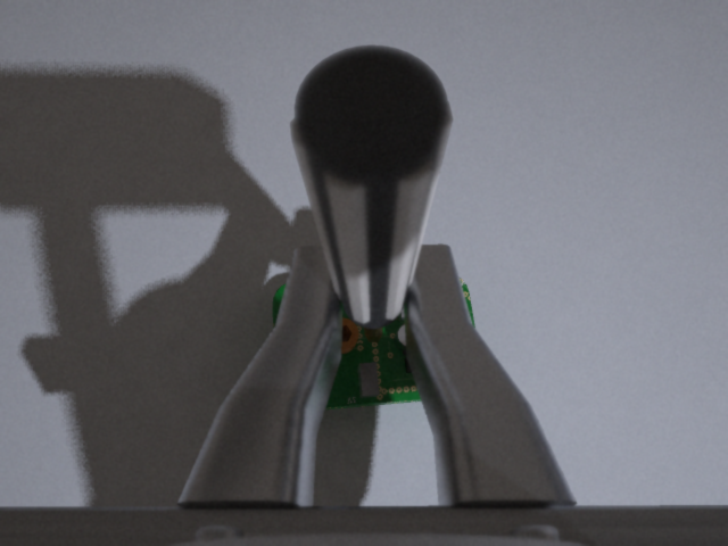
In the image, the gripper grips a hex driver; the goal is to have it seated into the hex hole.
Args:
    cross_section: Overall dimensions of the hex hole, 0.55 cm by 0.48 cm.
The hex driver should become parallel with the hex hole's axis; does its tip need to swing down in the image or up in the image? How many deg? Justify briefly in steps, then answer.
Tip at (373, 334)
50 mm back along its center line: (373, 282)
If it were straight, that would be at (404, 279)
The difference has a component of 3.5 px down in the image
At about 5.12 px/mm, that's 3.5 / 5.12 = 0.7 mm
Its back end leans asin(0.7 / 50) = 1° that way, so its tip points up in the image
Answer: 1 deg down
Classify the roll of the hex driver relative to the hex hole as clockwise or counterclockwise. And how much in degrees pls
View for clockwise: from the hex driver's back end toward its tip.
5 deg clockwise
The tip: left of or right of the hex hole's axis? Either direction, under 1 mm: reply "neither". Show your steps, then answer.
Tip at (373, 334), hex hole at (342, 333)
Gap along the axis ≈ 3.5 mm
Pushed straight in, it lands at (372, 337)
Its miss has a component of 29.4 px right
Scale that way ≈ 3.41 px/mm
Offset = 29.4 / 3.41 = 8.6 mm
Answer: right
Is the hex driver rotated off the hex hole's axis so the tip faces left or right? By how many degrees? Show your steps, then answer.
Tip at (373, 334)
50 mm back along its center line: (373, 282)
If it were straight, that would be at (404, 279)
The difference has a component of 31.6 px left
At about 5.34 px/mm, that's 31.6 / 5.34 = 5.9 mm
Its back end leans asin(5.9 / 50) = 7° that way, so its tip points right
Answer: 7 deg right
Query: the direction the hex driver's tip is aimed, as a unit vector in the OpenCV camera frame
[0.02, 0.32, 0.95]
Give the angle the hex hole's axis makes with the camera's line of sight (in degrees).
12
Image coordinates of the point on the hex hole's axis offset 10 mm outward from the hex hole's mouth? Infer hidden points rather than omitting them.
(344, 326)
